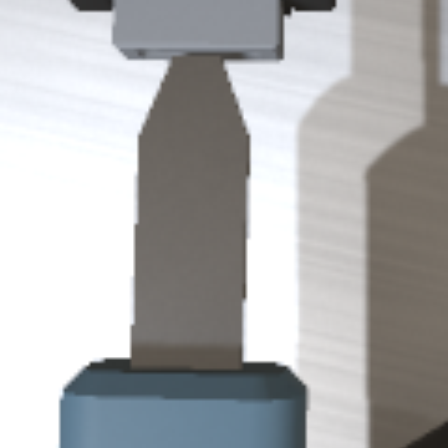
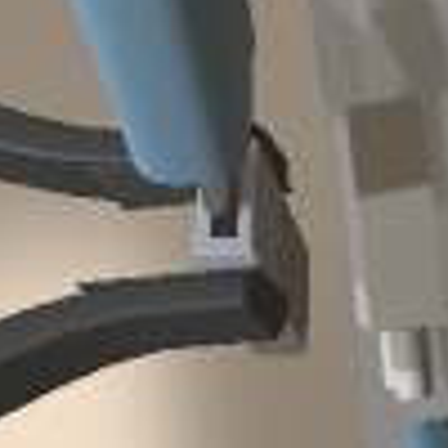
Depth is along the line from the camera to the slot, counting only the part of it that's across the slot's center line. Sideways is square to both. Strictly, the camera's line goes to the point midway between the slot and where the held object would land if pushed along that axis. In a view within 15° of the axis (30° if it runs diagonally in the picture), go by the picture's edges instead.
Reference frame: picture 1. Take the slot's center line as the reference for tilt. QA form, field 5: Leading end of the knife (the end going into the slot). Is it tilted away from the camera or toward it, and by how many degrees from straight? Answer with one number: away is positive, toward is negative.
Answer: -6.0°
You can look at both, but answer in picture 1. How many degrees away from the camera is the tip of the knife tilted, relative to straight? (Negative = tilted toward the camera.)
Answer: -6.0°
